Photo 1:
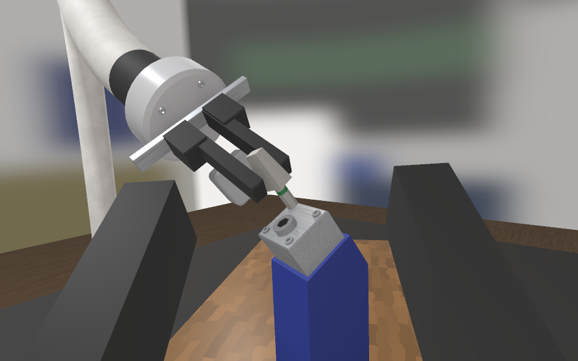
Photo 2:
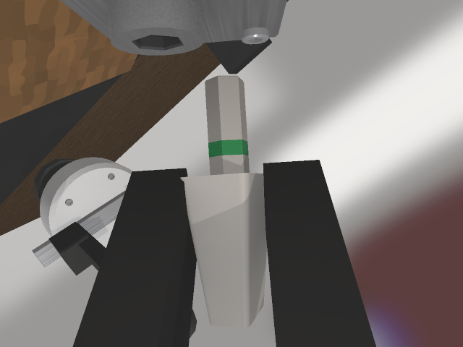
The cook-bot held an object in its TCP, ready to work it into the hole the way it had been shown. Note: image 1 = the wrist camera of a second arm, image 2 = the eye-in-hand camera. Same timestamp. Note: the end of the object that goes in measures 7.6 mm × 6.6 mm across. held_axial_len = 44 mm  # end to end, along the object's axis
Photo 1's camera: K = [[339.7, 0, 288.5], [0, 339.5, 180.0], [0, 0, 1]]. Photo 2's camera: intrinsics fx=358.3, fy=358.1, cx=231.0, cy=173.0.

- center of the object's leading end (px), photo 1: x=293, y=205
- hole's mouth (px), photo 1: x=282, y=222
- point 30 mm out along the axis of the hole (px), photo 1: x=258, y=188
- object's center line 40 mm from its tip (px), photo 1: x=257, y=157
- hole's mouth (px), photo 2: x=158, y=43
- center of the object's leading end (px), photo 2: x=224, y=80
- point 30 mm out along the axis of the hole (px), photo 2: x=171, y=211
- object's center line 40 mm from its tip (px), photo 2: x=237, y=292
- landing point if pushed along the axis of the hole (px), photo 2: x=222, y=46
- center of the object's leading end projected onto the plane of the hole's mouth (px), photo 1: x=298, y=213

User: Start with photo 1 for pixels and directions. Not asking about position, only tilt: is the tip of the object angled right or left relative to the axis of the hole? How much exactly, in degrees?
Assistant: right, 2°

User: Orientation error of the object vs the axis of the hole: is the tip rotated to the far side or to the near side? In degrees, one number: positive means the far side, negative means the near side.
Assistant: -5

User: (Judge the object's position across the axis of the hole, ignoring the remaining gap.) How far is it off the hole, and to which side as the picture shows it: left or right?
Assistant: 12 mm to the right

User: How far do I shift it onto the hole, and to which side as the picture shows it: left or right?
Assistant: 12 mm to the left

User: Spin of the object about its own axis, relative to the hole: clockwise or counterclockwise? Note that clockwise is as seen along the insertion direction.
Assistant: counterclockwise

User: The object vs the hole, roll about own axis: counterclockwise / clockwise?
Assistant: counterclockwise

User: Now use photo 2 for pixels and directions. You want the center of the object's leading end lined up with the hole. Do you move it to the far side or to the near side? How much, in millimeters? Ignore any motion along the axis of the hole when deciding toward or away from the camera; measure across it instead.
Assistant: near side, 4 mm
